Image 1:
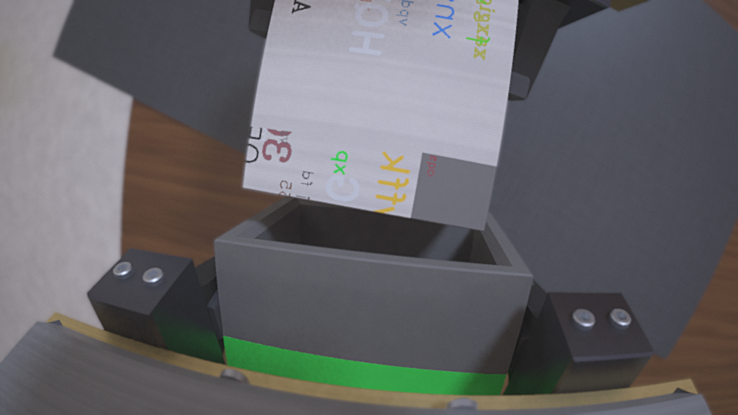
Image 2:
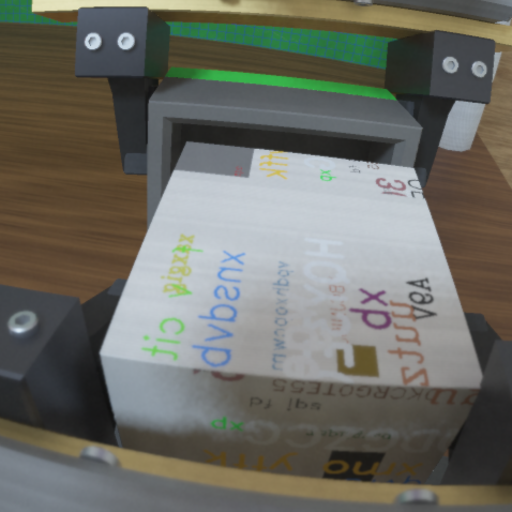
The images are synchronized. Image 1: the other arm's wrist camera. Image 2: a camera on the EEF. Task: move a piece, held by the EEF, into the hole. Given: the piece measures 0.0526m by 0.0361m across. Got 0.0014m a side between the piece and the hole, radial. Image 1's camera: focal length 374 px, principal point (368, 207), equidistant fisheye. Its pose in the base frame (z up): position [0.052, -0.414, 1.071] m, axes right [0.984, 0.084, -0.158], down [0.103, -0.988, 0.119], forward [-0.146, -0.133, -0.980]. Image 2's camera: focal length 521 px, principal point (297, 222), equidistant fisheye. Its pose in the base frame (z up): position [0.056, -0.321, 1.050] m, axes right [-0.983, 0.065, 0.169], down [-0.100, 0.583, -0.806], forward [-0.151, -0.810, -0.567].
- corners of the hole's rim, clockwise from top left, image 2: (170, 125), (397, 146), (367, 275), (167, 262)
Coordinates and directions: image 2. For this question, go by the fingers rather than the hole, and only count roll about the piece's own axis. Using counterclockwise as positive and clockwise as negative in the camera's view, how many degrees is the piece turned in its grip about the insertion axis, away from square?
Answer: -5°
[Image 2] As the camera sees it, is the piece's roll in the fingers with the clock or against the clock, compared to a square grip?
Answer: with the clock
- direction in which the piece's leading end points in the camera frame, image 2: [0.01, -0.57, 0.82]
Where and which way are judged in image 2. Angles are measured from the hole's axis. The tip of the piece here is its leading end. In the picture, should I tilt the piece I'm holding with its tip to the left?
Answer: Yes
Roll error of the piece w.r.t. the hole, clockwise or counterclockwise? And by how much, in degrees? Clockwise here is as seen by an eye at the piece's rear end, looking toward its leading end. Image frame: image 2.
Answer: 1° counterclockwise
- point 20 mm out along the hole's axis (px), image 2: (281, 248)
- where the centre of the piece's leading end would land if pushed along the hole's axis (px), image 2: (290, 207)
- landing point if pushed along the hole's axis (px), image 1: (367, 222)
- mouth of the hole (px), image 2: (277, 206)
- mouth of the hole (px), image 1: (380, 223)
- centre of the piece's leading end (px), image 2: (292, 219)
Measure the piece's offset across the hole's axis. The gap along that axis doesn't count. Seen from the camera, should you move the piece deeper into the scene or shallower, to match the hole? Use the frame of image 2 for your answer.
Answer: Shallower
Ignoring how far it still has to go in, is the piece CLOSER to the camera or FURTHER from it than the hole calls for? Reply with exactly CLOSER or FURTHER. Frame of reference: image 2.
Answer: FURTHER
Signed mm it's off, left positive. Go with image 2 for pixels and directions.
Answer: -3.3 mm
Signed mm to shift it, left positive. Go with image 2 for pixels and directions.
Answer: 3.3 mm
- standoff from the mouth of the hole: 6.2 mm
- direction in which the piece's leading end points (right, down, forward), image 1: [-0.16, 0.98, 0.15]
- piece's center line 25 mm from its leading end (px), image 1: (385, 101)
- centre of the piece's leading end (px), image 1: (368, 199)
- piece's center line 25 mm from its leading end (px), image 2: (289, 287)
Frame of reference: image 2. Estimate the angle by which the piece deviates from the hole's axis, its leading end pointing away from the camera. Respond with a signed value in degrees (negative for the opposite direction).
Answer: -5
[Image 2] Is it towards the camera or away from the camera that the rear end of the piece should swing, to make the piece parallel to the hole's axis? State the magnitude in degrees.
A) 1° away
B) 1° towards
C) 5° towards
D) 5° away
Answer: C
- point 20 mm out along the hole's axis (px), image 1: (386, 146)
